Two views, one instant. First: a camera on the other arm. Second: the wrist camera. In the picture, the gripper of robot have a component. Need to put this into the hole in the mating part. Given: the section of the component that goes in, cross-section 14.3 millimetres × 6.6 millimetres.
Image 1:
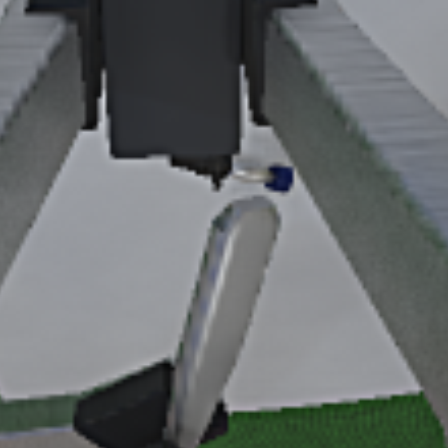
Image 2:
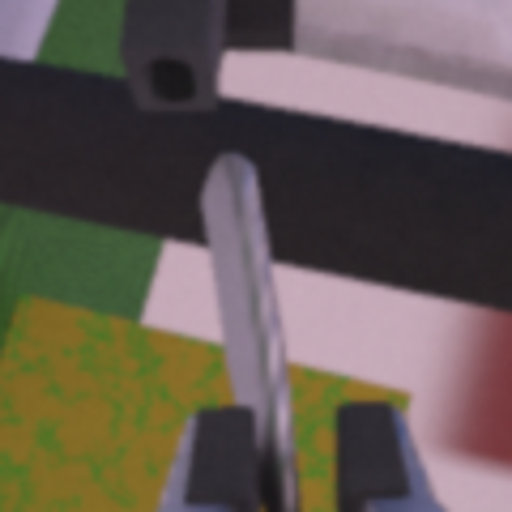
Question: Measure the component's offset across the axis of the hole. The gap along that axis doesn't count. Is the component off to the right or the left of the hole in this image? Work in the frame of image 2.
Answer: The right
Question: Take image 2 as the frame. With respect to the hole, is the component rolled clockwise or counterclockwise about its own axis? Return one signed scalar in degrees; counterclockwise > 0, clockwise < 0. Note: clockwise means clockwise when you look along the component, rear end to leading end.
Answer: -28
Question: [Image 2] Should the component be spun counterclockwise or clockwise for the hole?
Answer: Counterclockwise
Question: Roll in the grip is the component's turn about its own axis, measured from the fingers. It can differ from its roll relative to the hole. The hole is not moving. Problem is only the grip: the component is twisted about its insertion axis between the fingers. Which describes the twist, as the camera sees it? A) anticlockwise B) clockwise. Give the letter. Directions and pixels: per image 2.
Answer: B
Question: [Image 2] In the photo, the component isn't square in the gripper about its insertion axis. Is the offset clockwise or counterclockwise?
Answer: Clockwise
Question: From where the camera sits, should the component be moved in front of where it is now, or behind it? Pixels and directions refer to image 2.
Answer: in front
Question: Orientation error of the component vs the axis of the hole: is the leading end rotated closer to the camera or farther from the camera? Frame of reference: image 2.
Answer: farther
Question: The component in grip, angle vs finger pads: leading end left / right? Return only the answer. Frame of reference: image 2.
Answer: left
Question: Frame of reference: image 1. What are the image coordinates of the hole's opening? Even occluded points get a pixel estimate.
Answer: [174, 128]
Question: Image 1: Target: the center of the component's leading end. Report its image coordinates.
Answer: [252, 203]
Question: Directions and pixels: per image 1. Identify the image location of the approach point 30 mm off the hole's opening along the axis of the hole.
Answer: [177, 239]
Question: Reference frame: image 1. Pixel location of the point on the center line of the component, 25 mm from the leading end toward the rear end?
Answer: [222, 306]
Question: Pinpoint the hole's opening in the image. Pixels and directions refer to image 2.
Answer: [170, 81]
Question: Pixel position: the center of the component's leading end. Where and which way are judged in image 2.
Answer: [224, 166]
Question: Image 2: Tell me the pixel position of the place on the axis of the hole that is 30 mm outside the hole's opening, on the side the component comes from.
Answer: [156, 237]
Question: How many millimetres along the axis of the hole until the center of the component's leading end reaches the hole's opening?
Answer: 10.7 mm
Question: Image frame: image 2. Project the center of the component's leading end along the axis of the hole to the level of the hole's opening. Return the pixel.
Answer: [228, 115]
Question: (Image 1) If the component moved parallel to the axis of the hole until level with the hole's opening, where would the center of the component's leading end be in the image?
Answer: [254, 160]
